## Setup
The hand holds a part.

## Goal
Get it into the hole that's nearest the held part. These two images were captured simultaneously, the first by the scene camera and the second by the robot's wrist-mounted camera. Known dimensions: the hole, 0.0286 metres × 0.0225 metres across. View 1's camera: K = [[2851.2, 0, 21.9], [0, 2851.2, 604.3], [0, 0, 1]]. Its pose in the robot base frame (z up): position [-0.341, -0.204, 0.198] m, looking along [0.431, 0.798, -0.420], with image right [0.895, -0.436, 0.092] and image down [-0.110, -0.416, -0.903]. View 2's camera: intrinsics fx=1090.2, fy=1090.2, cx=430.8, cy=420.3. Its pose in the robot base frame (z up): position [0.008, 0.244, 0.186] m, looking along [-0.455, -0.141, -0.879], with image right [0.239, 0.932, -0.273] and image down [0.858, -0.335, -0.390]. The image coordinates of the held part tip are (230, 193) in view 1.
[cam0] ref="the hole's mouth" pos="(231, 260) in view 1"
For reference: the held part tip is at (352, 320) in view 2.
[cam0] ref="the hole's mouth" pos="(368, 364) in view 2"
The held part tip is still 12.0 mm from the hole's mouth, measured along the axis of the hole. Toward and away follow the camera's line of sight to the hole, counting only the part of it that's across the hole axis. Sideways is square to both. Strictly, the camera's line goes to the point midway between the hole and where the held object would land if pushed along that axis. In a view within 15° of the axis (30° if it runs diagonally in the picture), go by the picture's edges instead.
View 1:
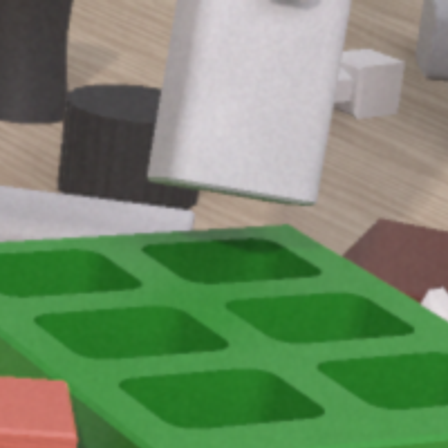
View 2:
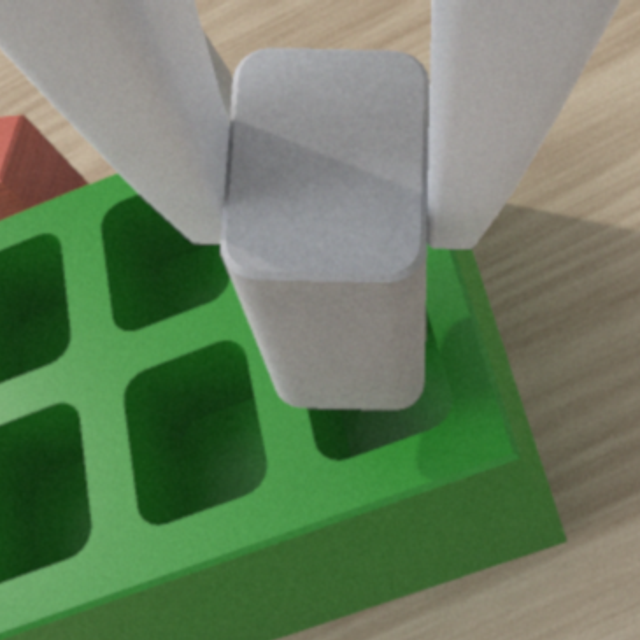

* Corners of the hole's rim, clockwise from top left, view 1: (132, 245), (268, 236), (331, 275), (192, 285)
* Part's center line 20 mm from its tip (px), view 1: (249, 81)
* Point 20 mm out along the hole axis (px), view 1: (245, 152)
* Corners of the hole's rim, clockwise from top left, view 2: (286, 315), (414, 266), (459, 419), (320, 469)
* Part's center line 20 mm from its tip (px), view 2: (343, 262)
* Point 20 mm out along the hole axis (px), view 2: (322, 302)
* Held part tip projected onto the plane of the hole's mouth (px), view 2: (377, 356)
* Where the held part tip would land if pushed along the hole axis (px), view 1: (222, 257)
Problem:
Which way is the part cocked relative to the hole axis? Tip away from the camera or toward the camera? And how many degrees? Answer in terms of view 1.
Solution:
Toward, 18 deg
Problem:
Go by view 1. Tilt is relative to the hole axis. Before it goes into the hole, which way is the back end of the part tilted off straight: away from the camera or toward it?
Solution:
The back end is tilted 18° away from the camera.
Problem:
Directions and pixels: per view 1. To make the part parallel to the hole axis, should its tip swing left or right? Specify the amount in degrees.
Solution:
Right, 2 deg
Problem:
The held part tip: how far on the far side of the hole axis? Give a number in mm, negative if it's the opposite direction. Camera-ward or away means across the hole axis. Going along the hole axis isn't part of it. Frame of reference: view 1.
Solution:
1.0
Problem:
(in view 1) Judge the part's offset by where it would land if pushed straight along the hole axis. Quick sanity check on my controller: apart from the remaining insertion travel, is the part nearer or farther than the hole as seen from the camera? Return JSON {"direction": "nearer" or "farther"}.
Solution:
{"direction": "farther"}
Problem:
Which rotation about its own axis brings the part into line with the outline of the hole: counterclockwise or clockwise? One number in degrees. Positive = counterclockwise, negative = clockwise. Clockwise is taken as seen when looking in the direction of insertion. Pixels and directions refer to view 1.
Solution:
16
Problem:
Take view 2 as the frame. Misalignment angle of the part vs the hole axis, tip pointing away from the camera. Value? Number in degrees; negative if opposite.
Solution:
16
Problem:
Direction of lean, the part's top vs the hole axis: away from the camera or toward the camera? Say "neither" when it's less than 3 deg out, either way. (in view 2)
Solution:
Toward
